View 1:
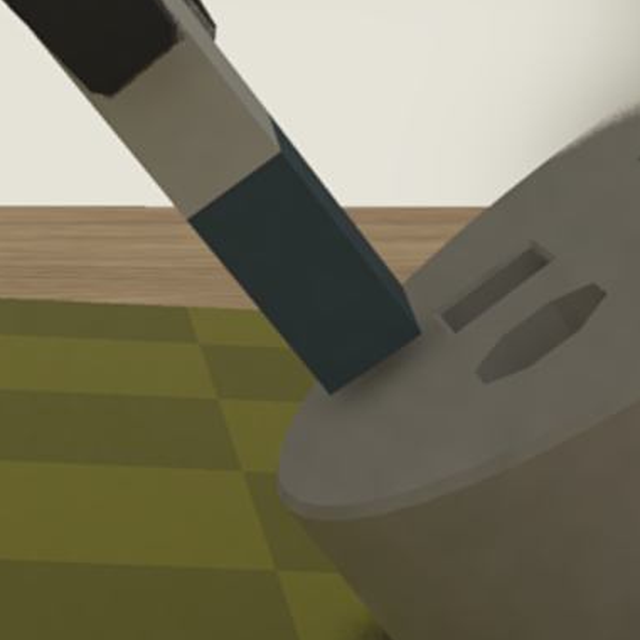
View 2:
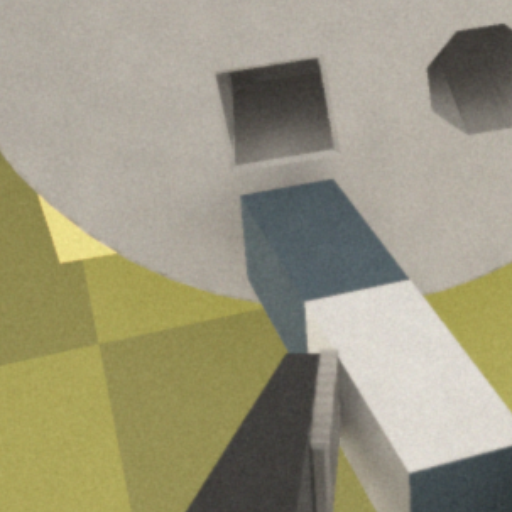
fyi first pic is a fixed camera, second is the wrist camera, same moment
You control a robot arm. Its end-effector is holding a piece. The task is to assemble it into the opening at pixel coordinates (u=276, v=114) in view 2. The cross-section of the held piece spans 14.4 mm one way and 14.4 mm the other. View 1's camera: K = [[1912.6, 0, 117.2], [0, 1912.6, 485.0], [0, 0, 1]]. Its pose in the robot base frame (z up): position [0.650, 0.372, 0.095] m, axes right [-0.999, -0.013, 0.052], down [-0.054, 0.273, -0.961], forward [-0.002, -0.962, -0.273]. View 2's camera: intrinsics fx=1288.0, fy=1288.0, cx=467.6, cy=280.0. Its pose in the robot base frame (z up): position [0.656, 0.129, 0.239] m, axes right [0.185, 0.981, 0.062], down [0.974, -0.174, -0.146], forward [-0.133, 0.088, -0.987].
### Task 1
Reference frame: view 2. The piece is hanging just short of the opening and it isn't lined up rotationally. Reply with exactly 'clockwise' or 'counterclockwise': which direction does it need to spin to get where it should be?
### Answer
counterclockwise

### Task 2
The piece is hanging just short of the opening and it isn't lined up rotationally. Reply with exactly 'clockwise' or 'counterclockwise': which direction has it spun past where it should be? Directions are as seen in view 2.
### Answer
clockwise

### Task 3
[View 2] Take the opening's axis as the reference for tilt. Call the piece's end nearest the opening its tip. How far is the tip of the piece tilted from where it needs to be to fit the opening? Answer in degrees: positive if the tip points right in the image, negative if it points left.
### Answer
-14°

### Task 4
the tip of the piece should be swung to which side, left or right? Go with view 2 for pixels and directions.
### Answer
right

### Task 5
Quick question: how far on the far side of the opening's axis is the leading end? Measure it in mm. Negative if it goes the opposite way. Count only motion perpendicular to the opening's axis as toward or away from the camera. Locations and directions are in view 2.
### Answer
17.1

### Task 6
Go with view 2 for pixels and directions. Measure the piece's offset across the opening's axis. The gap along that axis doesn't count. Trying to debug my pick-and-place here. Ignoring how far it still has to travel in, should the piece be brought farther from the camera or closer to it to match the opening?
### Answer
Closer

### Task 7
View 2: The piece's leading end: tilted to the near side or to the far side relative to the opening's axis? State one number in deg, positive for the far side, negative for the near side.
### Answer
1

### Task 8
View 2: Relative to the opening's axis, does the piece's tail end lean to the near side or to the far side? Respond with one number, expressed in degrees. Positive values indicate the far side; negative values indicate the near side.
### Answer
-1
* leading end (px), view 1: (367, 340)
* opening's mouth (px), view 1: (491, 286)
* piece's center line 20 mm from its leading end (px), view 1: (281, 232)
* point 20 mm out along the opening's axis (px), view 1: (401, 166)
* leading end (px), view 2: (289, 228)
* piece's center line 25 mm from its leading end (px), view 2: (343, 311)
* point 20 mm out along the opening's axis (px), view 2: (283, 179)
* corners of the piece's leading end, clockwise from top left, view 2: (239, 194), (333, 178), (336, 260), (247, 278)
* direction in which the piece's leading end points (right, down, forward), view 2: [-0.40, -0.48, 0.78]
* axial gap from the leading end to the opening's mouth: 4.0 mm
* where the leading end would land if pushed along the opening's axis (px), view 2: (288, 215)
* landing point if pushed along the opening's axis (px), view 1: (385, 363)

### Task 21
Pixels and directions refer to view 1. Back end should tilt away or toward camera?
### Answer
away

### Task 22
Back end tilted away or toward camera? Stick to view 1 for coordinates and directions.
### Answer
toward
